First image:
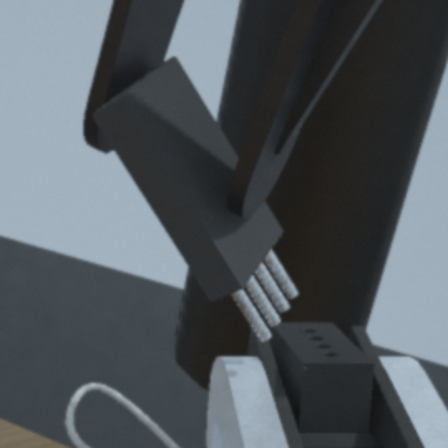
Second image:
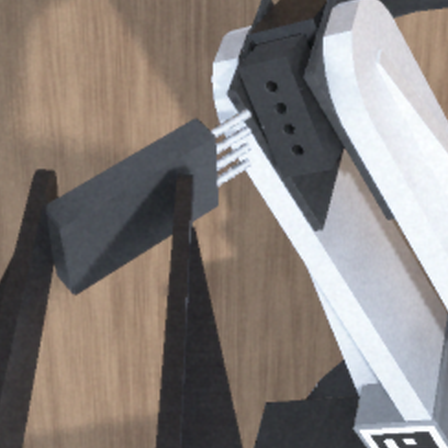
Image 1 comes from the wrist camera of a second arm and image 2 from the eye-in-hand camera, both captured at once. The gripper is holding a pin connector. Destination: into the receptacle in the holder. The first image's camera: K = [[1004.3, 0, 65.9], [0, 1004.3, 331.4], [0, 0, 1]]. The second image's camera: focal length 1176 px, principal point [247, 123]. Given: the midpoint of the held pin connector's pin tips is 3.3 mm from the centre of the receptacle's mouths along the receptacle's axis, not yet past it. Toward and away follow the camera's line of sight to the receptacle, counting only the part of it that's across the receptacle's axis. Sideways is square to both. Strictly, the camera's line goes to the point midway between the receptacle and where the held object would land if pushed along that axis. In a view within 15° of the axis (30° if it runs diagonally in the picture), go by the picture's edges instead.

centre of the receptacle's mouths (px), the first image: [318, 341]
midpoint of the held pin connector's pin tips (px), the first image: [280, 316]
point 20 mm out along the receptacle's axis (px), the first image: [329, 175]
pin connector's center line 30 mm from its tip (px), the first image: [145, 101]
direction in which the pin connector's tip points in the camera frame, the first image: [0.55, 0.81, 0.20]
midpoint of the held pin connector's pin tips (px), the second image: [248, 138]
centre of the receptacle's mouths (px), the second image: [284, 119]
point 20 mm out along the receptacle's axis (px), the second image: [233, 189]
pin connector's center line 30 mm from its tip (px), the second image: [73, 244]
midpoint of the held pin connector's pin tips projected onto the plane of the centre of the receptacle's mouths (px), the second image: [256, 127]
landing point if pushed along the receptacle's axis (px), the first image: [278, 342]
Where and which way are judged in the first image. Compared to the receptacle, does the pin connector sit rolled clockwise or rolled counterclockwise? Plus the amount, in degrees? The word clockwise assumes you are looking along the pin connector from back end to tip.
clockwise, 33°
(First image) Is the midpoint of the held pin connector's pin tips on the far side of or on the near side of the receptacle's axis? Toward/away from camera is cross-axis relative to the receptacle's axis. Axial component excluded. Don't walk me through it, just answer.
near side
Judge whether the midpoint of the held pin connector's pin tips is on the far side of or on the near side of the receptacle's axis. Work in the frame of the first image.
near side
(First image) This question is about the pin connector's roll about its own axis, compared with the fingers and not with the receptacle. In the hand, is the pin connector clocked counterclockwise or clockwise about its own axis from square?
counterclockwise
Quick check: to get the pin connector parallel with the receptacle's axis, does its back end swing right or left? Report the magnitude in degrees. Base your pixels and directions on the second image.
right, 20°
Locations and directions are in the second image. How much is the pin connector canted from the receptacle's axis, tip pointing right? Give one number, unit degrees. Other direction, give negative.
+20
